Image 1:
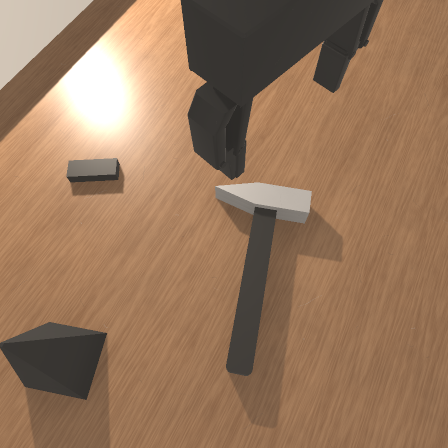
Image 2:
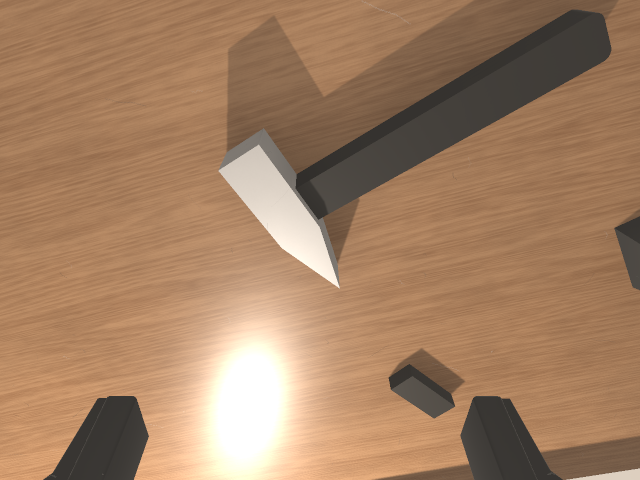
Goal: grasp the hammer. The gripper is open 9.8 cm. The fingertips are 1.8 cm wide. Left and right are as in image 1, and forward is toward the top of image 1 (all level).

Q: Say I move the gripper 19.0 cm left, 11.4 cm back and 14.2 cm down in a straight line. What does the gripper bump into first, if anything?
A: The pyramid
